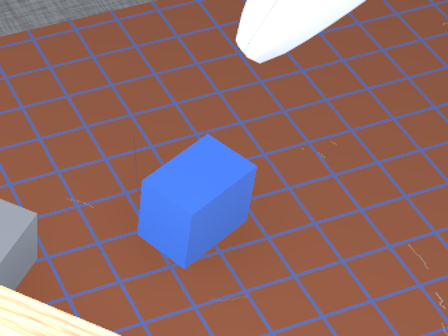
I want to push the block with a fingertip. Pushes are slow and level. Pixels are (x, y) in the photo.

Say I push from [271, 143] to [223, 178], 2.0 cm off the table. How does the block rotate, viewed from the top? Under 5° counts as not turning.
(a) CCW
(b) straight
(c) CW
b

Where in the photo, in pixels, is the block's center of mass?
[196, 200]

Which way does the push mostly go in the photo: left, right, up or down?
left
